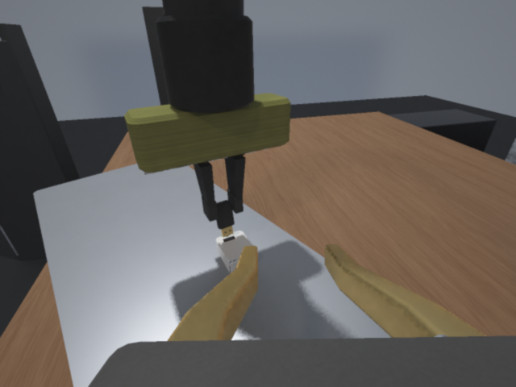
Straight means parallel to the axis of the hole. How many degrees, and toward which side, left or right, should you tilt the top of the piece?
3.6 degrees, right
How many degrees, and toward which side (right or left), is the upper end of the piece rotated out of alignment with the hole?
3.6° to the left
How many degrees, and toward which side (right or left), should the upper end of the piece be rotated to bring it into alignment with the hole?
3.6° to the right
